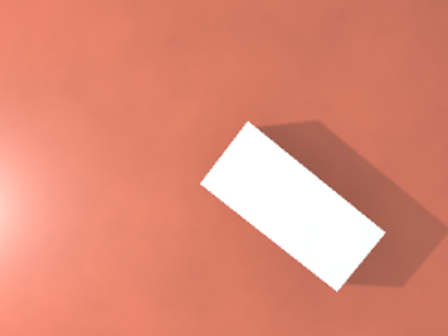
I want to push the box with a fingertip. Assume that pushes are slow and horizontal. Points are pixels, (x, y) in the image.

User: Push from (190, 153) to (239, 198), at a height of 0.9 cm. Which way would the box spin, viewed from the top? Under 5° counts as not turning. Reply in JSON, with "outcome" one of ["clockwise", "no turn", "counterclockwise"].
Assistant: {"outcome": "counterclockwise"}
